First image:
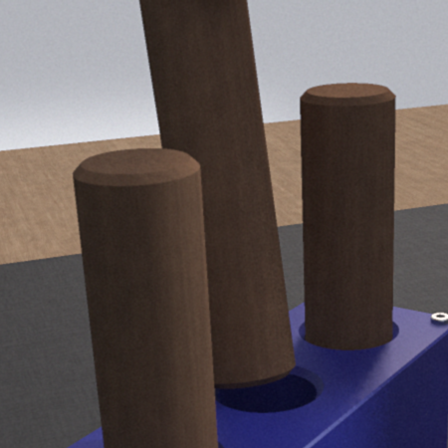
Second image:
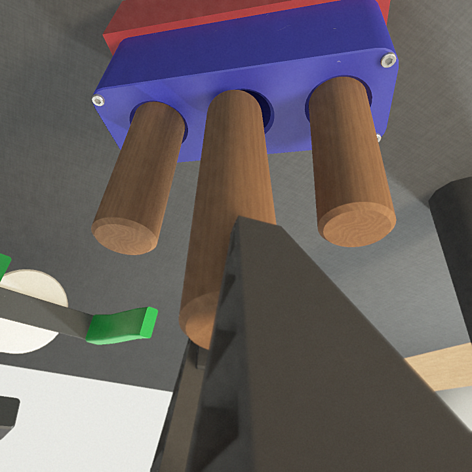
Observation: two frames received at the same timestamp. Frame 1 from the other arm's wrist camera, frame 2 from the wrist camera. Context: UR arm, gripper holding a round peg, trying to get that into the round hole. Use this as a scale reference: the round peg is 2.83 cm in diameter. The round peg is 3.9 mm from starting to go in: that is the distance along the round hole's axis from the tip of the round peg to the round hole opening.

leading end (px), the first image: (247, 376)
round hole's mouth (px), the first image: (267, 386)
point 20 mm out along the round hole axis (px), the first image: (264, 322)
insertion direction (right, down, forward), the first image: [0.03, 0.91, 0.40]
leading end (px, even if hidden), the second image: (234, 115)
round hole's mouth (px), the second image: (243, 116)
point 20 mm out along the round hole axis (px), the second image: (241, 141)
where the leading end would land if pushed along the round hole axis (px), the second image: (234, 111)
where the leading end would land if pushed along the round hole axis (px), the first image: (248, 389)
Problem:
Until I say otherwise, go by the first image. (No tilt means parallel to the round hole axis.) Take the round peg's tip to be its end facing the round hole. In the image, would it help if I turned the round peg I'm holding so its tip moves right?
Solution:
No
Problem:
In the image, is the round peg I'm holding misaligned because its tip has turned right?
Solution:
Yes
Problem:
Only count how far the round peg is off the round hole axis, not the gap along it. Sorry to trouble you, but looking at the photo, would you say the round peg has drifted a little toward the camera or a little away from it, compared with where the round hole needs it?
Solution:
toward
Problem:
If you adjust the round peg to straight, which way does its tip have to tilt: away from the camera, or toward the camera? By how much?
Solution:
Away from the camera, 12 degrees
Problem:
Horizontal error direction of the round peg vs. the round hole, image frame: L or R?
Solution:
L
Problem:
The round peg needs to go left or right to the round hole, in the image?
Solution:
Right
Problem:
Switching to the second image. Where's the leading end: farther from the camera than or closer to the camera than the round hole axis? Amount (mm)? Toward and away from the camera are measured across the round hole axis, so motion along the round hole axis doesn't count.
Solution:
closer, 2.7 mm
